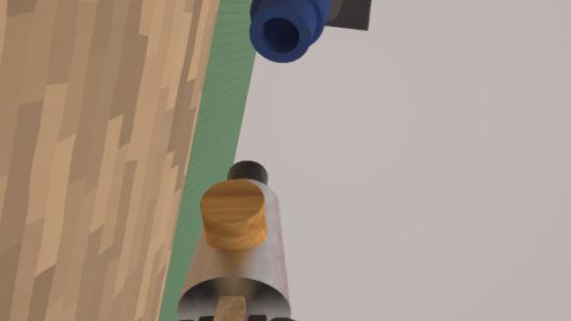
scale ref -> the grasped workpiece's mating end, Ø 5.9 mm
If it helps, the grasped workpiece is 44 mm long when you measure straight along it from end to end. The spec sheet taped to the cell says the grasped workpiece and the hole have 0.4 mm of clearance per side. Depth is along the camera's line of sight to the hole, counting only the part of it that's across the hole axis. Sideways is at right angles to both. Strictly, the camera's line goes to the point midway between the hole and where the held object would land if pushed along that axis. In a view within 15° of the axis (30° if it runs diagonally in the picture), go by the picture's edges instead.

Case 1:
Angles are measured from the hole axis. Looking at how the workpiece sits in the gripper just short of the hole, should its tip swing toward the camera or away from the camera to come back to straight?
Its tip should swing 3° away from the camera.
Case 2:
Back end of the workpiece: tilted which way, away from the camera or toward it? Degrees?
Away from the camera, 3°
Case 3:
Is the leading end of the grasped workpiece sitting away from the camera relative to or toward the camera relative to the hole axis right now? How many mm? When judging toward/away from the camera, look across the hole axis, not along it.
9.9 mm away
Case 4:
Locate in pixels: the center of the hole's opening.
(279, 35)
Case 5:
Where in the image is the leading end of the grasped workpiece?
(247, 174)
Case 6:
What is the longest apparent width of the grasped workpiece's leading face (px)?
40
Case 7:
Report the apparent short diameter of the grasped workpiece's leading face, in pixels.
29
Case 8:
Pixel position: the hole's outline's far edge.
(273, 51)
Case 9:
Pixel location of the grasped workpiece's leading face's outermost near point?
(253, 160)
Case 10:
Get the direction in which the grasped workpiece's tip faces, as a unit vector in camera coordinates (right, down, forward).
[-0.03, -0.61, 0.79]
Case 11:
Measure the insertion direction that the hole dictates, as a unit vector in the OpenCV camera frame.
[0.11, -0.53, 0.84]
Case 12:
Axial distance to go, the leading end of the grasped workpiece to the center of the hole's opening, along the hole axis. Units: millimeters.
25.2 mm
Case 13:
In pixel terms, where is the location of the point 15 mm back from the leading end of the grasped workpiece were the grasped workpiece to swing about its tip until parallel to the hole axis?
(222, 243)
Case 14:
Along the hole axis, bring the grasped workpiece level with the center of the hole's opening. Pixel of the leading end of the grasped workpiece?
(279, 88)
